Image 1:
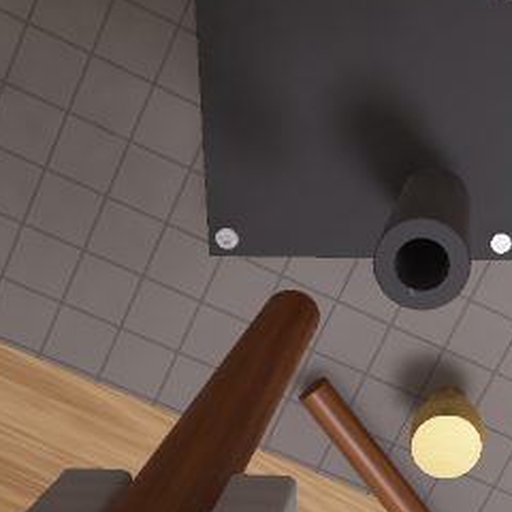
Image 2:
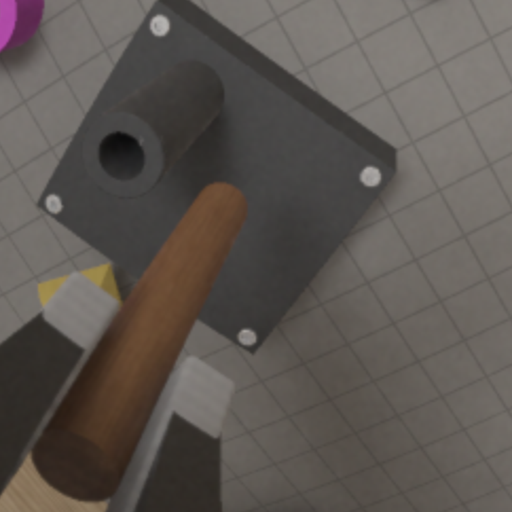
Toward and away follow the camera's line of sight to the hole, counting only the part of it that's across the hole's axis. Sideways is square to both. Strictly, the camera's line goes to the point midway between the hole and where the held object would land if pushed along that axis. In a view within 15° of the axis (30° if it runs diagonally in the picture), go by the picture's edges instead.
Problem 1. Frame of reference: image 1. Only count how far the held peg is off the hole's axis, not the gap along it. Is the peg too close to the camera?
No.
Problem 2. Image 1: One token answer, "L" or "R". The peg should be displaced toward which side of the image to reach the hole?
R
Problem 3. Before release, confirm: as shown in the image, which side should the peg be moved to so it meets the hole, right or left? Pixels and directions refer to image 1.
Right
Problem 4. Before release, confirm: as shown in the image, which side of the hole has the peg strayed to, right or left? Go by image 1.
Left
